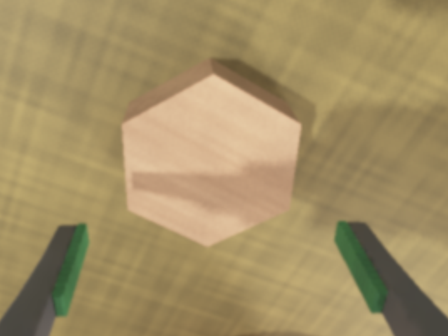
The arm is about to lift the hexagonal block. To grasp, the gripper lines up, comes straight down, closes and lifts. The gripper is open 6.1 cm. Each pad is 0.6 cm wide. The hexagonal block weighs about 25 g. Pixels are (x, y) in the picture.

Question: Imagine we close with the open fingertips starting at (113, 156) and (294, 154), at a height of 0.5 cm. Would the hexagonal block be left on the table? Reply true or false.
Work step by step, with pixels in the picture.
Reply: Way in: clear.
The fingers overlap it by 1.3 cm from their tips.
Width at the pads: 5.1 cm
Once gripped, the pads press on it head-on.
Weight: about 25 g
Center of mass: (208, 155), 0.2 cm horizontally from the middle of where it's gripped
The pads can hold that.
Answer: false
